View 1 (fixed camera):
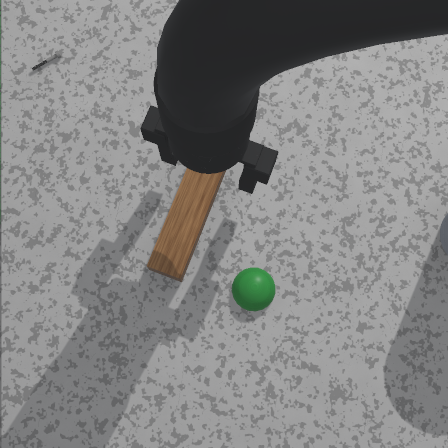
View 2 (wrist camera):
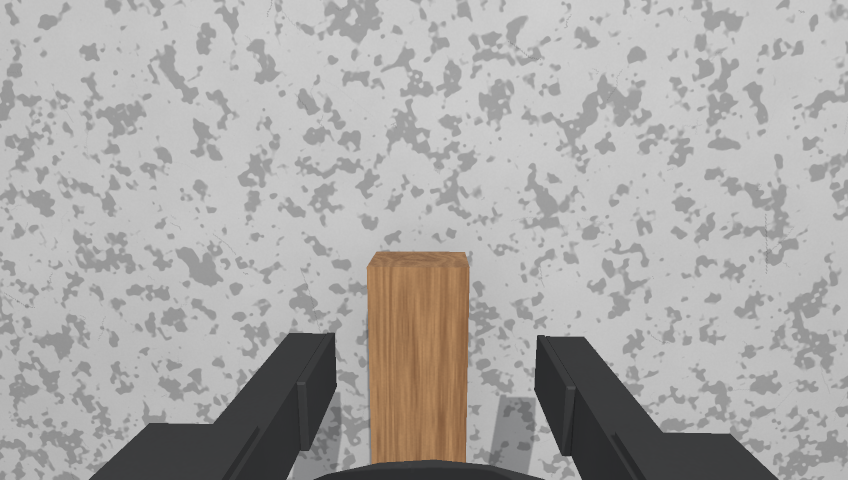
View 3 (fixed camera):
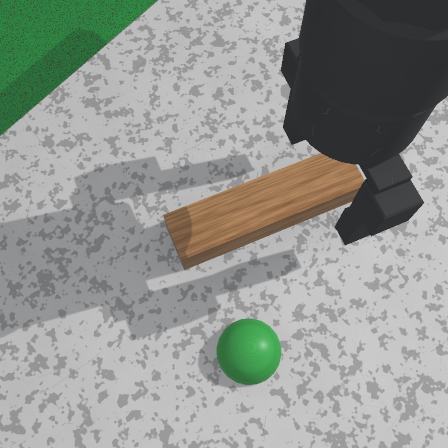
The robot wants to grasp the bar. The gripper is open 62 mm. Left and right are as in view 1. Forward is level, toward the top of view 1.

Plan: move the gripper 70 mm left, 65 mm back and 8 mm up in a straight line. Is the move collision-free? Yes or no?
Yes
